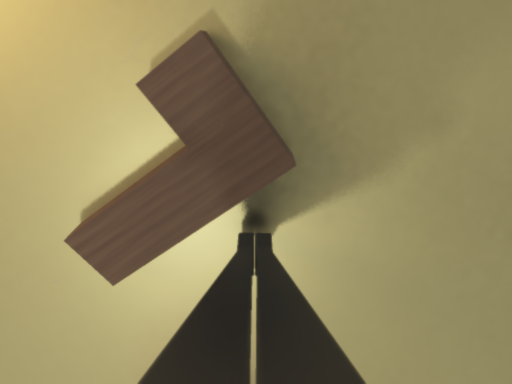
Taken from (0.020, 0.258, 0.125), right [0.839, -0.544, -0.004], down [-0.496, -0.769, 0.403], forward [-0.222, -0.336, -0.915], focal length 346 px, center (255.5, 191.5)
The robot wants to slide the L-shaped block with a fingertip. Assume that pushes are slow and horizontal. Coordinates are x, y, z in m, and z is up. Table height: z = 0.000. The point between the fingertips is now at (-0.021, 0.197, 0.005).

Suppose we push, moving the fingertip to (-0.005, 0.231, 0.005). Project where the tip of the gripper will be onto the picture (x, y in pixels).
(239, 149)

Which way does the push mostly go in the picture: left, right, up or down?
up

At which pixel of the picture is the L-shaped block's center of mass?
(182, 175)

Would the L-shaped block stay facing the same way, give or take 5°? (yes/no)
no

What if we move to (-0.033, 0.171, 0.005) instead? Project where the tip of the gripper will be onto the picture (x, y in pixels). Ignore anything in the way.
(264, 295)
